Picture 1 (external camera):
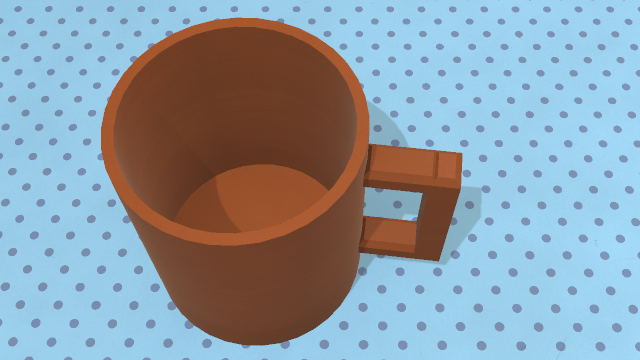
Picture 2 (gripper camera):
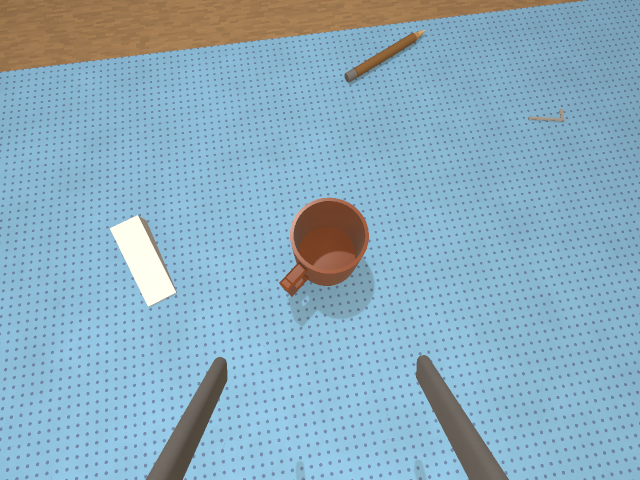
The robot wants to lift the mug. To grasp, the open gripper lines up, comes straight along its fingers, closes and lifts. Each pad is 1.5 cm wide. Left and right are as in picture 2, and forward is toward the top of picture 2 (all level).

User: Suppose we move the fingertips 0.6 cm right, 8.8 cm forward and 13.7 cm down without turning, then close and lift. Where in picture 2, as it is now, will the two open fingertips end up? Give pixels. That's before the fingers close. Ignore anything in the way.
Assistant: (276, 255) and (373, 255)

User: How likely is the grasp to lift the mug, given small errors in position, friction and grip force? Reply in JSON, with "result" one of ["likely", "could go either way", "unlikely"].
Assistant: {"result": "likely"}

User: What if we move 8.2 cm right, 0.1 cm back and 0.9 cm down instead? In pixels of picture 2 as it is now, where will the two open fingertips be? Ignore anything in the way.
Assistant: (387, 369) and (563, 367)

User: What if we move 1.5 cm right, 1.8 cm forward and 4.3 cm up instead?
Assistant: (241, 332) and (481, 330)
